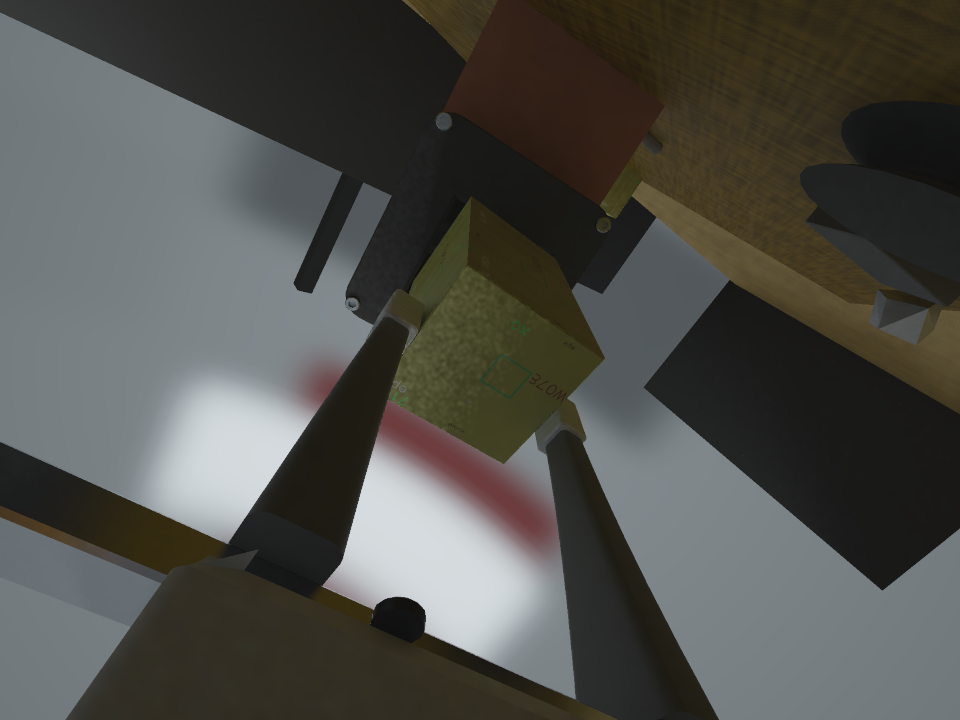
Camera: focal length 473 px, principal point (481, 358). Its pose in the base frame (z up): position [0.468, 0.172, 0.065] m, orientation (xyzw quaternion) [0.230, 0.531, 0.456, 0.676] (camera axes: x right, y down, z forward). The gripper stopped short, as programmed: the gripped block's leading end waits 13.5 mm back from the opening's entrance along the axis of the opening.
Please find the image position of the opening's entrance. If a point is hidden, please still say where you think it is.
(476, 274)
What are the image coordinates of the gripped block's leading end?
(483, 270)
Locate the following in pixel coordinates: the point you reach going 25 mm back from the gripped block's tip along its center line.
(484, 290)
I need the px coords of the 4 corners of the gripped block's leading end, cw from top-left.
(471, 195), (555, 258), (494, 334), (413, 281)
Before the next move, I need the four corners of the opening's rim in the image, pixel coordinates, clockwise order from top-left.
(456, 198), (548, 255), (494, 340), (406, 292)
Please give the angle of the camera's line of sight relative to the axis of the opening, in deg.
13.3
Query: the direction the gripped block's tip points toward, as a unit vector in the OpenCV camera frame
[-0.01, -0.48, 0.88]
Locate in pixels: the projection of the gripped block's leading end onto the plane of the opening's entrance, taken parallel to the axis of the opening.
(482, 263)
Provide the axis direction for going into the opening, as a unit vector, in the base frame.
[1.00, -0.05, 0.00]
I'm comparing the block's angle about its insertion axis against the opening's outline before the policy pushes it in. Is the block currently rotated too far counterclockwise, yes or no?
No.
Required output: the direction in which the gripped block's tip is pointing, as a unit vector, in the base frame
[0.99, -0.08, -0.09]
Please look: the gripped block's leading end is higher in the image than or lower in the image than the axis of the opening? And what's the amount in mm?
4.9 mm higher
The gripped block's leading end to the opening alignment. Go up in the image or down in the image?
Down
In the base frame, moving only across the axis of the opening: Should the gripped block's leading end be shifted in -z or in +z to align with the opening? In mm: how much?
5.6 mm +z
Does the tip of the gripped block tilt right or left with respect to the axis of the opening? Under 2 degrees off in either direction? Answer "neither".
neither
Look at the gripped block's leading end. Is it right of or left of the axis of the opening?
Right
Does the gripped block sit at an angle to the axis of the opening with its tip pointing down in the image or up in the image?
Up
